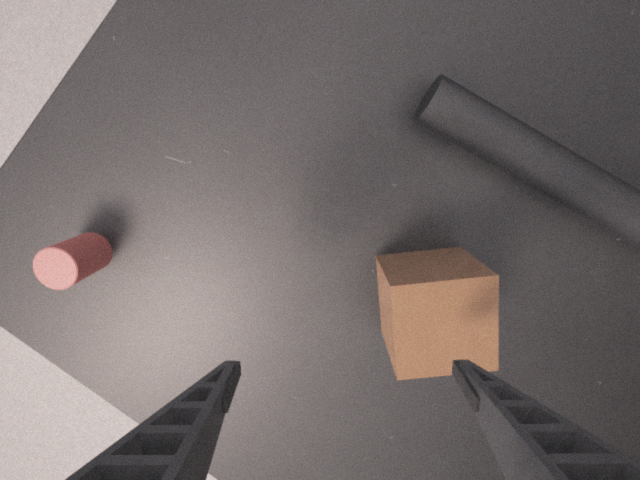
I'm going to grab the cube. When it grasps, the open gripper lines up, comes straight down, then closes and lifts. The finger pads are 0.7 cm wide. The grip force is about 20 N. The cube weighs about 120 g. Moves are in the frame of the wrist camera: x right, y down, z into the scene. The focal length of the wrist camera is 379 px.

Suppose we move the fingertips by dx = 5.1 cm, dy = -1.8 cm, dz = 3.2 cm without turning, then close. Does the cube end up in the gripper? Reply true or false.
true

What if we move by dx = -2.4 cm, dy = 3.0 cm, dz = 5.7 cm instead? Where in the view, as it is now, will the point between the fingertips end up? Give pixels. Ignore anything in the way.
[298, 386]

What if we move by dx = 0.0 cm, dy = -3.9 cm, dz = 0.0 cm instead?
[346, 275]

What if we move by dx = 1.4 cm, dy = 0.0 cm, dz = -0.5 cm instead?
[379, 370]

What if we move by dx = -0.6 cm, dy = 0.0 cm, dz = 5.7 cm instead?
[329, 334]
